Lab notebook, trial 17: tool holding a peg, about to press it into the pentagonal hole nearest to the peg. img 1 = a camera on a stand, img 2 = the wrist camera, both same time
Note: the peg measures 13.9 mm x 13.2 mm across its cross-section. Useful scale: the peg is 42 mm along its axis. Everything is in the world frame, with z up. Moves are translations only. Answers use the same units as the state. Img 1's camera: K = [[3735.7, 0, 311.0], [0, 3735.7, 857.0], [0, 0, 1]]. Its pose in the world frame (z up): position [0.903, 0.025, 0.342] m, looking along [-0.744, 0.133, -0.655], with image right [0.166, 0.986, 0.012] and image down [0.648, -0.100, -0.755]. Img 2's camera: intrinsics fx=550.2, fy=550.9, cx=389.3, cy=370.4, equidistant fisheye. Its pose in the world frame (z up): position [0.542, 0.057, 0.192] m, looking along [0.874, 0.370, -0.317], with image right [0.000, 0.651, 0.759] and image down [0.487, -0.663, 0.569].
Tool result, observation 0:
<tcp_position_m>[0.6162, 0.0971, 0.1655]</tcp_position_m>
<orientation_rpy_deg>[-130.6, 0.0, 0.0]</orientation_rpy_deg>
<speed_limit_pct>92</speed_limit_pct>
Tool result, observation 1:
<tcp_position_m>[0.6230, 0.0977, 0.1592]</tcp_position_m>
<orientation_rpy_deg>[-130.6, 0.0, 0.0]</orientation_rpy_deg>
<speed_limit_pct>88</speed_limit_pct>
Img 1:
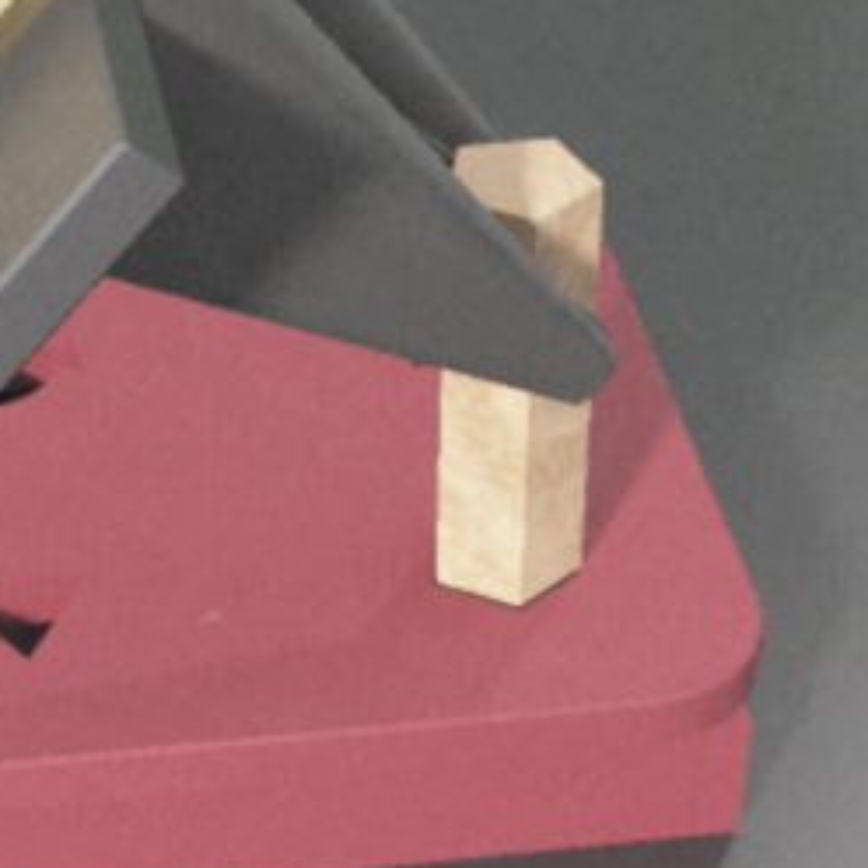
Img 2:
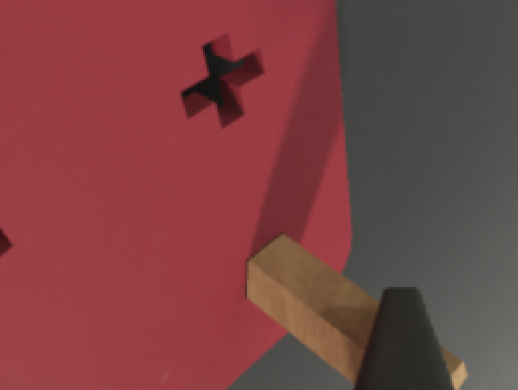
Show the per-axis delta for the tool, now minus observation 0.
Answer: [0.0068, 0.0006, -0.0063]

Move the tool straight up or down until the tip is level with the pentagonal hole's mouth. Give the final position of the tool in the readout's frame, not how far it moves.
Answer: [0.6230, 0.0977, 0.1590]
